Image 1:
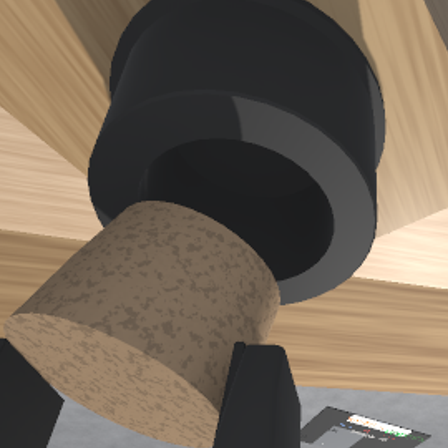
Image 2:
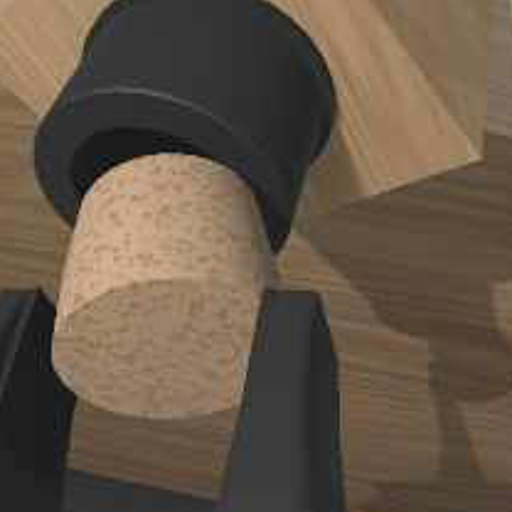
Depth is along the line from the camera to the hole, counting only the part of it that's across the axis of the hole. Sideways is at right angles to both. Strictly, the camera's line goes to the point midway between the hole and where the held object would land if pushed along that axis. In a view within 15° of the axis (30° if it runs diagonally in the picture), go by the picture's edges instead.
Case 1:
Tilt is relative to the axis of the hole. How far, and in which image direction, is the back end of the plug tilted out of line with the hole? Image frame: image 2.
16° to the right
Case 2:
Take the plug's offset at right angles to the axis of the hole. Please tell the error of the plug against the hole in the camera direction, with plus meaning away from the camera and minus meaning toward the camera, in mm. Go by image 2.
-5.7 mm
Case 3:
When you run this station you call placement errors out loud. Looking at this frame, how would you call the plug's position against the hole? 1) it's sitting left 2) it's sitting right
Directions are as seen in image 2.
2
